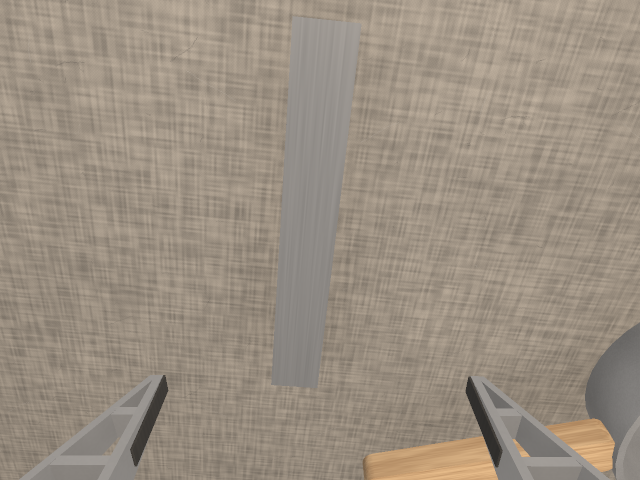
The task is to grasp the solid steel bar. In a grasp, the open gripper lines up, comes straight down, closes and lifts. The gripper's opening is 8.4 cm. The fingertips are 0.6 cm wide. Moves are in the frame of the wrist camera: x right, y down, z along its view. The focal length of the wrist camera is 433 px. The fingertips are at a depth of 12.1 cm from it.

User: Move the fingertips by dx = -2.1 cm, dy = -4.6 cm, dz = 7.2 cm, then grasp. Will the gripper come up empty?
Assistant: No.

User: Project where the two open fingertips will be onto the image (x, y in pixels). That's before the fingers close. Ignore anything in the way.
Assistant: [178, 227] and [366, 228]

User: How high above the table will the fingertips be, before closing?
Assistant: 0.5 cm

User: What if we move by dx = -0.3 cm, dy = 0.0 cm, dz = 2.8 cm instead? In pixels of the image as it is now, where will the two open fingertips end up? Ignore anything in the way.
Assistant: [185, 356] and [429, 357]

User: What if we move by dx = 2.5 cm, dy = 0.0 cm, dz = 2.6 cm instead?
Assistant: [269, 357] and [515, 358]
